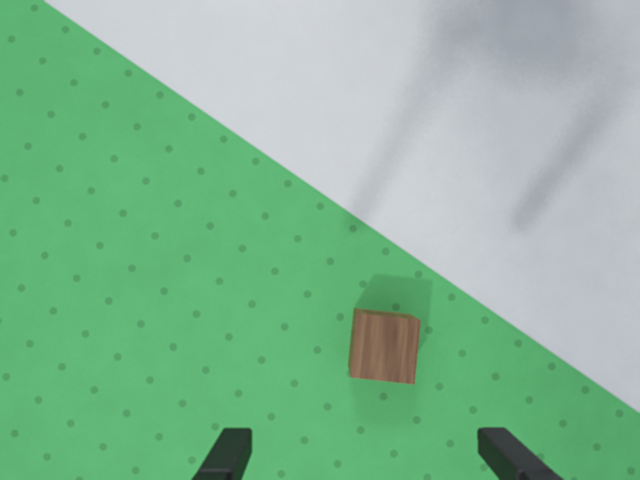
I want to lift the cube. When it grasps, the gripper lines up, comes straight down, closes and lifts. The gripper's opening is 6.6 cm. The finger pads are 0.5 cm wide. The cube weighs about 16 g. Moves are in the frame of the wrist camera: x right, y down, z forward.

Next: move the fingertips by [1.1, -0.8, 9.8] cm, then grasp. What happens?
It's held firmly, and lifts cleanly.
